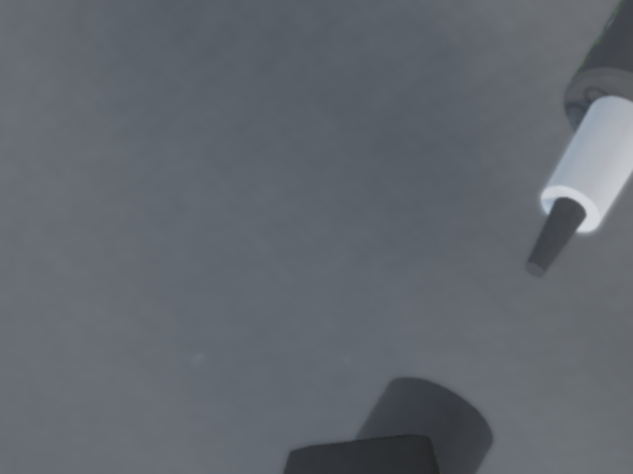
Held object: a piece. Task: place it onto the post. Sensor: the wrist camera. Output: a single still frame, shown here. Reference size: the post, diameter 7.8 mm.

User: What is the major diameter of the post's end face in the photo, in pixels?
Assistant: 22
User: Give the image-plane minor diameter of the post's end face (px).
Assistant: 12
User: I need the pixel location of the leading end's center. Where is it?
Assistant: (440, 413)
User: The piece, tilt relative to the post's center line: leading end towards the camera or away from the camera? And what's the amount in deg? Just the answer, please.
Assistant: 0°
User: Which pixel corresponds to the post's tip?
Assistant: (534, 270)
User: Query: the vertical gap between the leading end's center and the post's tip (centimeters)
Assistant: 1.8
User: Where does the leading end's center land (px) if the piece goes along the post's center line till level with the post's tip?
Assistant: (517, 283)
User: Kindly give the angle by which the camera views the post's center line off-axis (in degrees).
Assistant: 58
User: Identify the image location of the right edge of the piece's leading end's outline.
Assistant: (492, 444)
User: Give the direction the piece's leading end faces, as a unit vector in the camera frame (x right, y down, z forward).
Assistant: [0.49, -0.79, 0.37]
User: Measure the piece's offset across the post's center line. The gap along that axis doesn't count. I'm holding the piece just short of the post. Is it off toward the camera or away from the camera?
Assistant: It's off away from the camera.
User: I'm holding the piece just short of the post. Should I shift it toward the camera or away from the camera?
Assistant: I should shift it toward the camera.
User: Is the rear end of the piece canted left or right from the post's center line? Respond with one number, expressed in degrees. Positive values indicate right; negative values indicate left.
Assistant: 0
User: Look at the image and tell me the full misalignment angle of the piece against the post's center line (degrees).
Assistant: 0
